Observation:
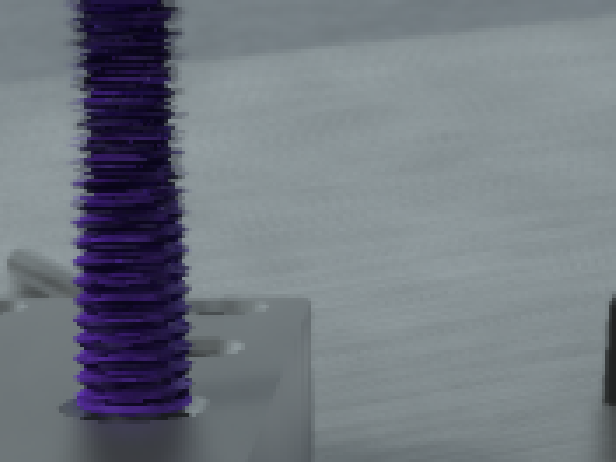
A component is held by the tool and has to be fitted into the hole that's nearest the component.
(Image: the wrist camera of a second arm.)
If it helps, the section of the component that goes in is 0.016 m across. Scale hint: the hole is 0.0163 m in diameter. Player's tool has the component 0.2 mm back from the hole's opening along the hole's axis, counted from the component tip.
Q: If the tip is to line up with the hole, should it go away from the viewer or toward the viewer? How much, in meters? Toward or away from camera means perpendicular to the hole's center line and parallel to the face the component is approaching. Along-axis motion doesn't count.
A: Unclear from this view: somewhere between 0.006 m toward and 0.004 m away. I'd look again from closer, or from another side.
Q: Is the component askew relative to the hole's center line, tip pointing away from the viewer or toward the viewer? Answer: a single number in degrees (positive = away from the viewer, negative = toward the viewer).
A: -0.1
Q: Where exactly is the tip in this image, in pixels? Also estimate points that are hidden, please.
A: x=135, y=404
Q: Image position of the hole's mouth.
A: x=135, y=405
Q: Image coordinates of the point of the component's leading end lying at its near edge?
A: x=135, y=415
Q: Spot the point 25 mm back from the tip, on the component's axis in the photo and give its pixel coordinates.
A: x=130, y=217
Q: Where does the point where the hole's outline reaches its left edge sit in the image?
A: x=73, y=407
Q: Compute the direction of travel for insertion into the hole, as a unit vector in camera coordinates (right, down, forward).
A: [0.01, 0.99, 0.13]
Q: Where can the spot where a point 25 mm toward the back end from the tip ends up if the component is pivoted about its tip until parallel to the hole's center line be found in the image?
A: x=130, y=217
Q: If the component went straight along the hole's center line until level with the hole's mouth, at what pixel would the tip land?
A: x=135, y=405
